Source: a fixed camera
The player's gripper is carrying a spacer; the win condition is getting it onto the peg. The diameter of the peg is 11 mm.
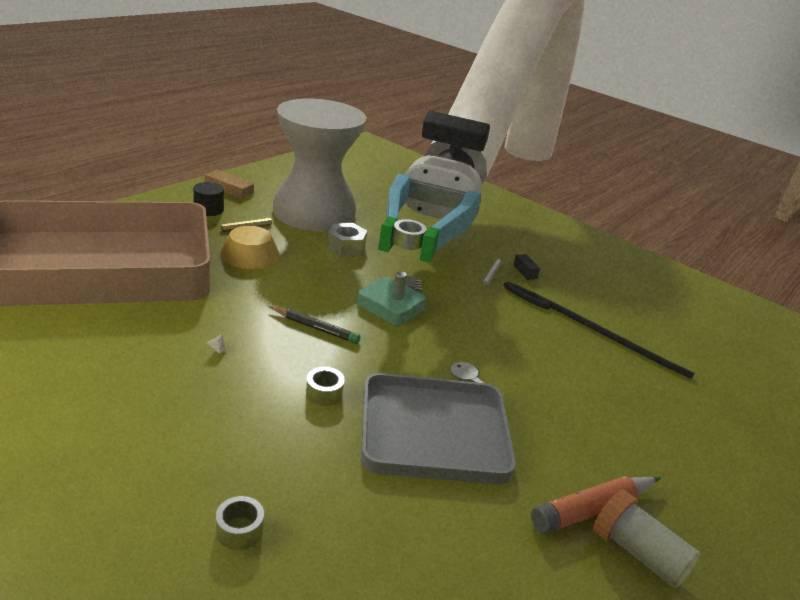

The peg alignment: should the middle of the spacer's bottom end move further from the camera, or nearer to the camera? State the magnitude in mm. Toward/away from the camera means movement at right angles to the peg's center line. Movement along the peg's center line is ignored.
Nearer, 1.0 mm
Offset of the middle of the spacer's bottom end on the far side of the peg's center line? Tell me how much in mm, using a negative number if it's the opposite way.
1.0
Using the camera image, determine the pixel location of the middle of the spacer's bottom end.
[407, 242]
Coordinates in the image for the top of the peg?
[401, 273]
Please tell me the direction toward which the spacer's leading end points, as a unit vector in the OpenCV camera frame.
[-0.14, 0.83, 0.53]
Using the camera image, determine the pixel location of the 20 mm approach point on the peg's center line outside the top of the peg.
[404, 255]
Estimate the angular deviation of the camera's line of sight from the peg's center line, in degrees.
60°
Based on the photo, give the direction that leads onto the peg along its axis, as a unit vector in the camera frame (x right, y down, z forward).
[-0.13, 0.84, 0.53]
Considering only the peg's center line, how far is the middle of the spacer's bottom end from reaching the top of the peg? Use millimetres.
33.8 mm
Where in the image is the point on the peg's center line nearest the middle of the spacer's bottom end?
[406, 242]
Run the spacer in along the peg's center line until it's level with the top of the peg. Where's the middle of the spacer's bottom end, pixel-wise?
[402, 273]
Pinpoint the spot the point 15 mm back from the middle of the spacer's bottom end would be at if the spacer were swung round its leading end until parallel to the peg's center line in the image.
[410, 227]
